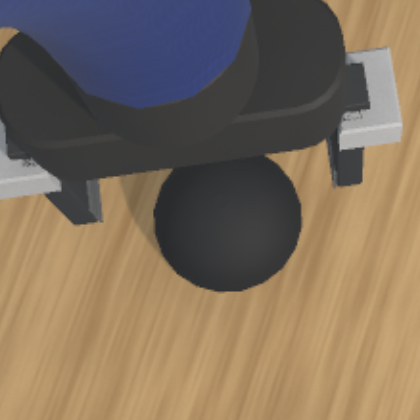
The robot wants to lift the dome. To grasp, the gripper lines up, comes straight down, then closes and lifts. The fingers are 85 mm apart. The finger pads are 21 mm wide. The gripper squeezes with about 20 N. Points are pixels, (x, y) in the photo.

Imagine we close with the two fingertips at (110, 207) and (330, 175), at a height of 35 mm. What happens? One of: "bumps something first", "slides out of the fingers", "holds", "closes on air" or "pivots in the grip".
closes on air
